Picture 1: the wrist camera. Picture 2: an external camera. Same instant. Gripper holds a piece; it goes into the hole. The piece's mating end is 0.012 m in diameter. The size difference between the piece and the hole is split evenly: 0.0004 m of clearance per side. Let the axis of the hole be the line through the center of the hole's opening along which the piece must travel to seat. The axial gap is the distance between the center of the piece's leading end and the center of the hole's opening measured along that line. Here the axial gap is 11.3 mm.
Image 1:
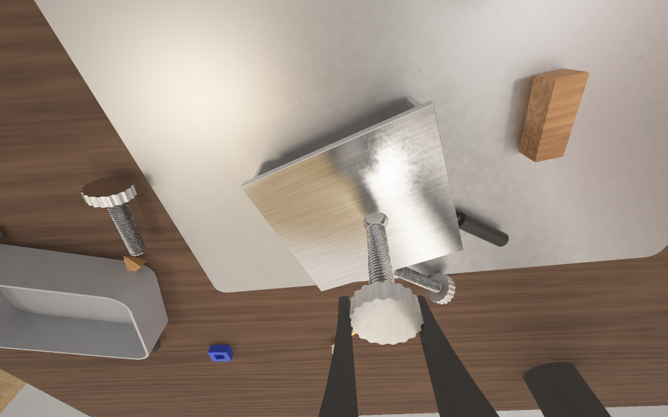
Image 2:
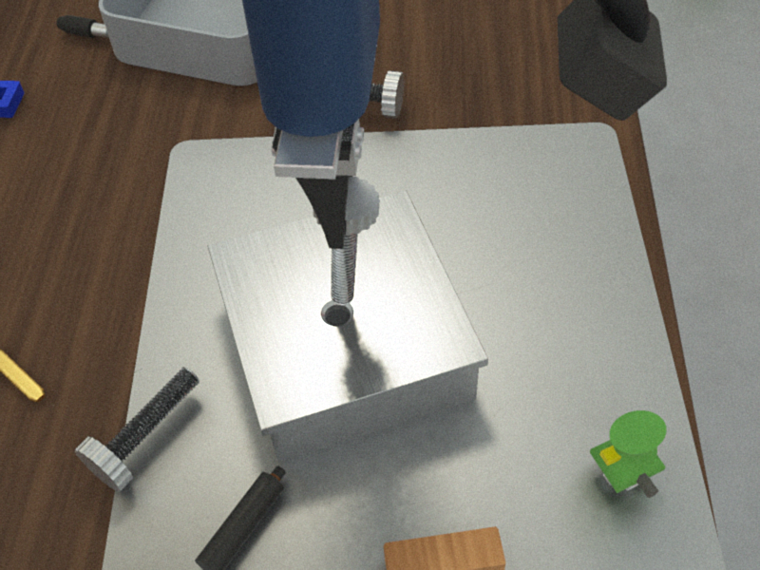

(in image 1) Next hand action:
Tilt the piece's tail end 4 degrees right and 6 degrees away from the camera, pivoting on its tip. Move the piece 0.7 mm right and 3.4 mm away from the camera. Then push it straight in.
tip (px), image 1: (376, 229)
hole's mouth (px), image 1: (375, 222)
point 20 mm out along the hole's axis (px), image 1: (380, 243)
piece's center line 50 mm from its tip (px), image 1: (382, 294)
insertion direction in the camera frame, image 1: [-0.01, -0.58, 0.82]
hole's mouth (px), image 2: (337, 312)
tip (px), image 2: (342, 296)
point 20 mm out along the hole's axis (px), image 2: (333, 288)
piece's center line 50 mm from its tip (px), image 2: (345, 221)
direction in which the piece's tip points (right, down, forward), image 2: [-0.06, 0.67, 0.74]
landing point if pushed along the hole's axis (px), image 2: (343, 310)
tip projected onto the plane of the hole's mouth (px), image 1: (373, 218)
